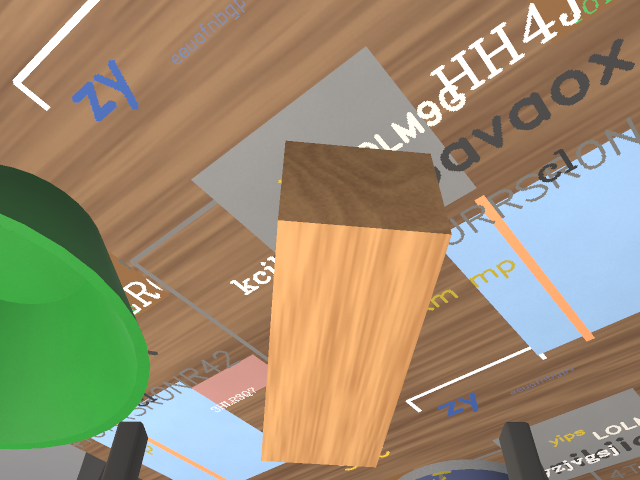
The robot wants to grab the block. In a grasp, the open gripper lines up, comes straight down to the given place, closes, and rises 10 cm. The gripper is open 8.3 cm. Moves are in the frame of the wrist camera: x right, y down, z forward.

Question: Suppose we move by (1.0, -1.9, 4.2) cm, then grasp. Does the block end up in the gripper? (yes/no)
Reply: yes

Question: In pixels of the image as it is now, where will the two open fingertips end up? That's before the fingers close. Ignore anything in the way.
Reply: (218, 323) and (489, 324)
